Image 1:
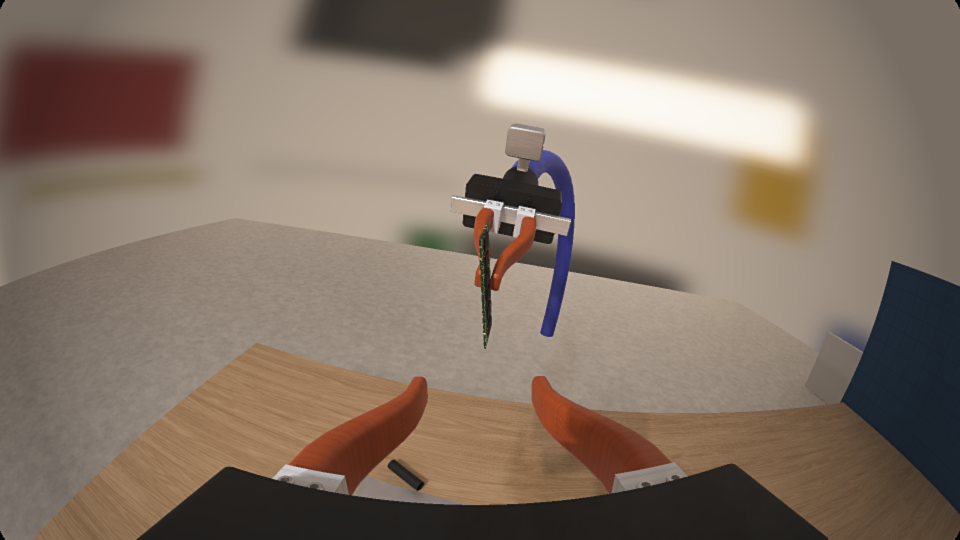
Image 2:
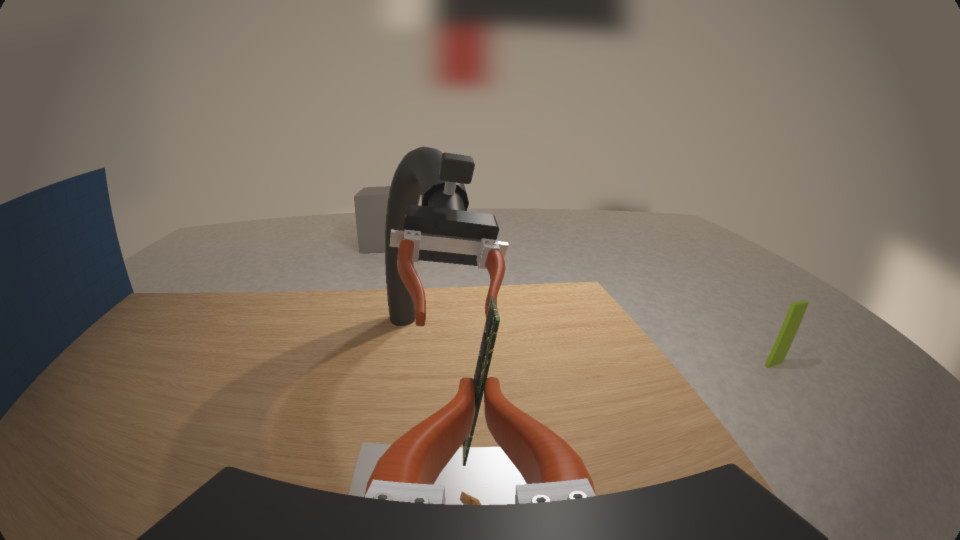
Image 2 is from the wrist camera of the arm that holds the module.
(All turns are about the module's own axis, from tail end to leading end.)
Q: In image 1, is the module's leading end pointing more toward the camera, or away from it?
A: toward

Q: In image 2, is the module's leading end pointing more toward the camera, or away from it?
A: away

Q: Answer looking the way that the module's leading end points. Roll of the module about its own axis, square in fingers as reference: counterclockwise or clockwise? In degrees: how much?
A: 11.0° clockwise
